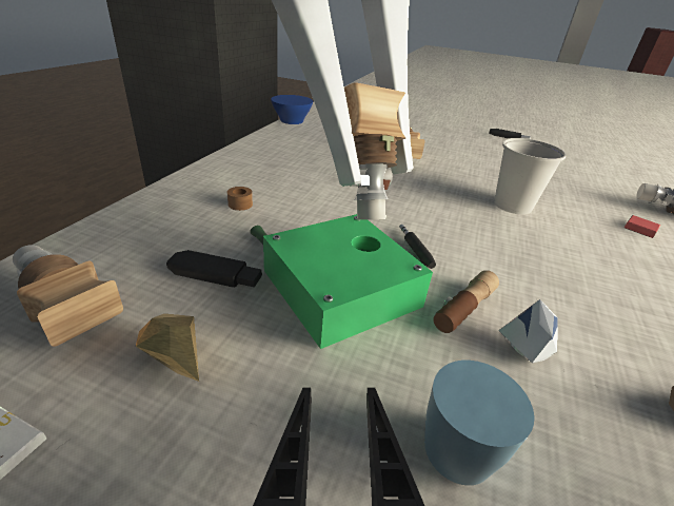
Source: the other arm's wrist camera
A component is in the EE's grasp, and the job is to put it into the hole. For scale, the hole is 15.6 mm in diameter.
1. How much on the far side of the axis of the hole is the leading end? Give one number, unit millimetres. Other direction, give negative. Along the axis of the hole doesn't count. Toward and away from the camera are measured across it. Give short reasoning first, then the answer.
Leading end at (371, 219), hole at (366, 243)
Gap along the axis ≈ 22.9 mm
Pushed straight in, it lands at (365, 258)
Its miss has a component of 14.8 px towards the camera
Scale that way ≈ 1.04 px/mm
Offset = 14.8 / 1.04 = 14.2 mm
So: -14.2

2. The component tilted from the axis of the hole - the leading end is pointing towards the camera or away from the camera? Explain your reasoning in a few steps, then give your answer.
If it were straight, the component would be seen about 61° from end-on
It's seen about 90° from end-on
Its top leans 90 - 61 = 29° away from the camera, so its leading end points towards the camera
So: towards

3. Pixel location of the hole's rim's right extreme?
(380, 245)

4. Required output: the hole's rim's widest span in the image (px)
29 px

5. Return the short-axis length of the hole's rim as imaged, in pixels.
15 px

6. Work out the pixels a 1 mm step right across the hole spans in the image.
1.8

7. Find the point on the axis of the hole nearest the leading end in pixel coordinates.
(371, 206)

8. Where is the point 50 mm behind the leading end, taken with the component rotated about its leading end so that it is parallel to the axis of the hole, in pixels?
(387, 113)
